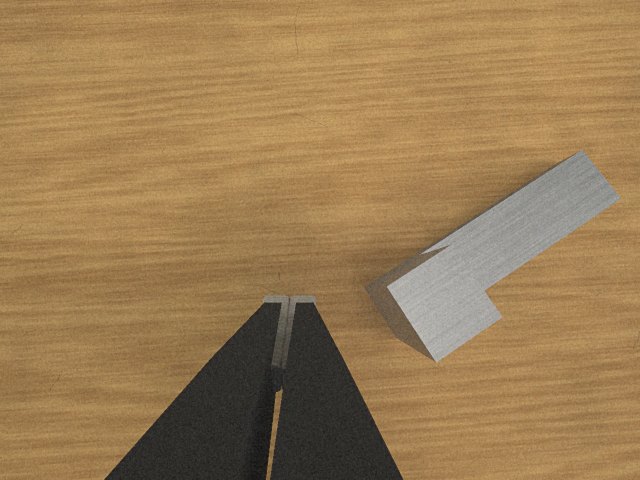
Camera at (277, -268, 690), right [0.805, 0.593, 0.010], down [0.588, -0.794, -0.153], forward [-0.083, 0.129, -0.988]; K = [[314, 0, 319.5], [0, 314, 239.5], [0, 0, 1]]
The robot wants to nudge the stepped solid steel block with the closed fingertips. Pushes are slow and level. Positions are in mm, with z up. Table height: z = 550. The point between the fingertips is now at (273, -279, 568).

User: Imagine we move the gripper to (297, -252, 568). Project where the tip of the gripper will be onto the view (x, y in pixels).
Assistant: (381, 286)

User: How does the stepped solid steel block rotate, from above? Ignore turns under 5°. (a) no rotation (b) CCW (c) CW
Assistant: a
